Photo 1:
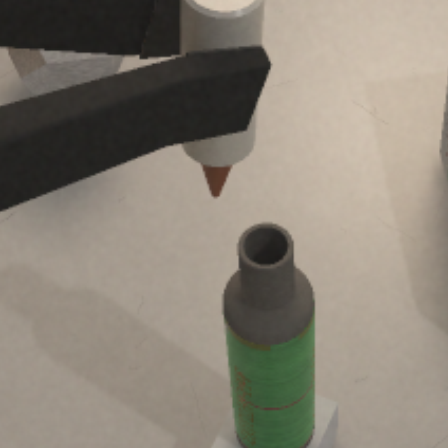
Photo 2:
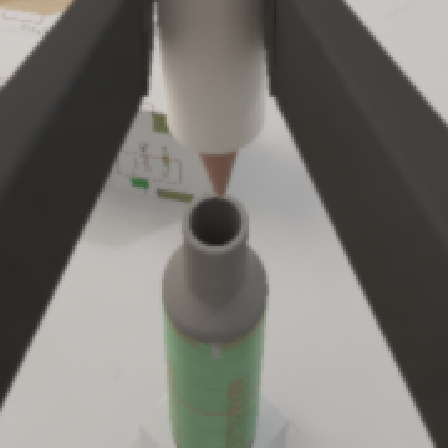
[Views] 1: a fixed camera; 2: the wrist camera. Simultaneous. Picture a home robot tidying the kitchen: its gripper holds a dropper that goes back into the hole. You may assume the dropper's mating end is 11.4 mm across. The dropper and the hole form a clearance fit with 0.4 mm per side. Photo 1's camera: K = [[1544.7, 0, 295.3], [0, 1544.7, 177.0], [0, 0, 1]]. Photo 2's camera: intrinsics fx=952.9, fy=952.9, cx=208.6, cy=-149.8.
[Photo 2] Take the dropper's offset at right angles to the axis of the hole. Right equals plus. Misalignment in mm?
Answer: 1.0 mm
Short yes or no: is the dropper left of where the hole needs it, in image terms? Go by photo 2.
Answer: No
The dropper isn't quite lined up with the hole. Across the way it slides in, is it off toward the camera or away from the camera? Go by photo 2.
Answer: toward
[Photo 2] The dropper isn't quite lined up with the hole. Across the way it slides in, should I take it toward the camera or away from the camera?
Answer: away
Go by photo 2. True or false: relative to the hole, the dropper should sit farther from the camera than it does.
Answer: True
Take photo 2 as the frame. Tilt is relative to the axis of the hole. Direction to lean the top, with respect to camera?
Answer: Toward the camera.
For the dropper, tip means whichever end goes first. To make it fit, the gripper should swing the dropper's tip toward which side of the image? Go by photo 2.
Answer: Left
